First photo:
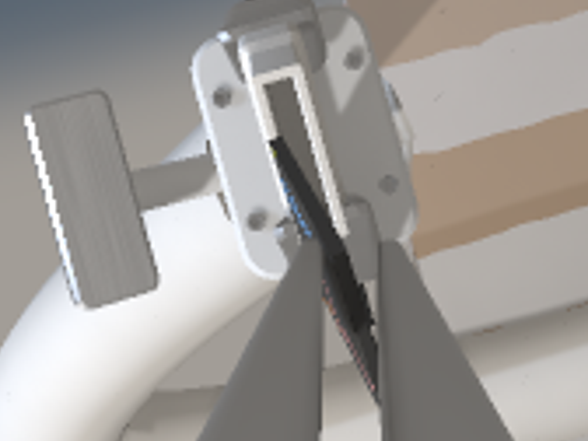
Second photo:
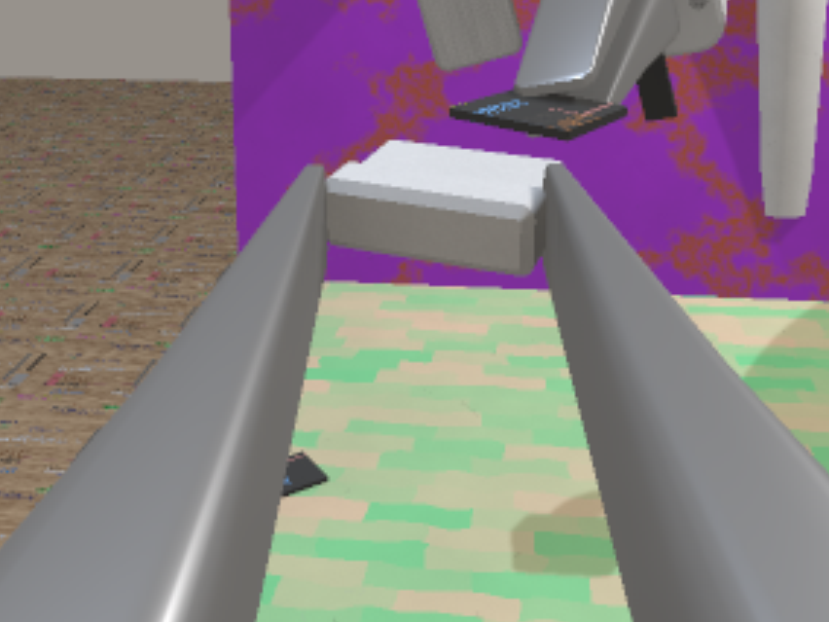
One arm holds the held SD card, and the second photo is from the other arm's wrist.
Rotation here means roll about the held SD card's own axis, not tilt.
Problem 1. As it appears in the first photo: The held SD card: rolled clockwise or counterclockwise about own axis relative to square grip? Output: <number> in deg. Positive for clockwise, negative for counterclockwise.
-15
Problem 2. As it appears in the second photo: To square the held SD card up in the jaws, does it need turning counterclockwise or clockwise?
Counterclockwise
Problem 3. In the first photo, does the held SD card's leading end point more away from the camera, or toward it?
Away
